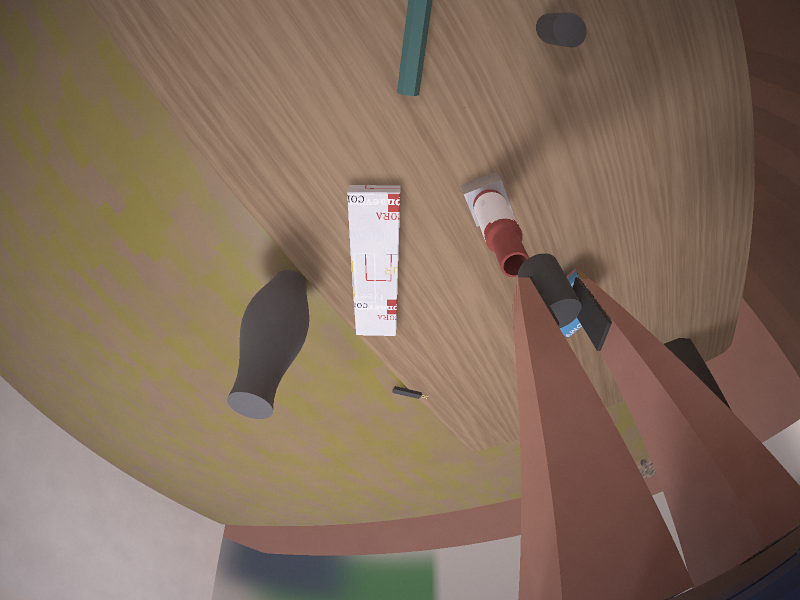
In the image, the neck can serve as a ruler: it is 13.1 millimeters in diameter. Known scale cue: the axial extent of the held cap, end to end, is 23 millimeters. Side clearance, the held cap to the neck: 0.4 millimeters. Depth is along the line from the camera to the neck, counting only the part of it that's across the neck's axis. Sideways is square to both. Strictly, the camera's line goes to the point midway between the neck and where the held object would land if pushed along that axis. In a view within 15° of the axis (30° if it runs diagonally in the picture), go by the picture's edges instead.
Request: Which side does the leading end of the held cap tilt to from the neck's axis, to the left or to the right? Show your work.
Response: Leading end at (537, 269)
20 mm back along its center line: (556, 307)
If it were straight, that would be at (553, 303)
The difference has a component of 1.6 px to the right
At about 2.78 px/mm, that's 1.6 / 2.78 = 0.6 mm
Its rear end leans asin(0.6 / 20) = 2° that way, so its leading end points to the left
So: left

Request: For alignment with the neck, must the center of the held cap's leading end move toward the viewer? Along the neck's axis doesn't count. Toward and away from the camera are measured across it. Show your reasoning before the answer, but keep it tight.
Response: Leading end at (537, 269), neck at (515, 265)
Gap along the axis ≈ 11.1 mm
Pushed straight on, it lands at (529, 253)
Its miss has a component of 4.8 px toward the viewer
Scale that way ≈ 1.9 px/mm
Offset = 4.8 / 1.9 = 2.5 mm
So: no

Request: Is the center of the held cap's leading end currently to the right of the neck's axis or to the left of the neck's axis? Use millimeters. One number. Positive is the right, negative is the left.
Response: 7.5

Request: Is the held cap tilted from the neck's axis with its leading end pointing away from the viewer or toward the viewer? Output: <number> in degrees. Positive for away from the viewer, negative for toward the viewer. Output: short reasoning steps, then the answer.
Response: If it were straight, the held cap would be seen about 41° from end-on
It's seen about 50° from end-on
Its rear end leans 50 - 41 = 9° away from the viewer, so its leading end points toward the viewer
So: -9
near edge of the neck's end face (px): (510, 253)
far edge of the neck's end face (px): (520, 275)
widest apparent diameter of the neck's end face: 31 px
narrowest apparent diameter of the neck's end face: 24 px
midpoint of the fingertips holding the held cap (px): (550, 289)
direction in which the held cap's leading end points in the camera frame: [-0.11, -0.73, 0.67]
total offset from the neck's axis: 7.9 mm
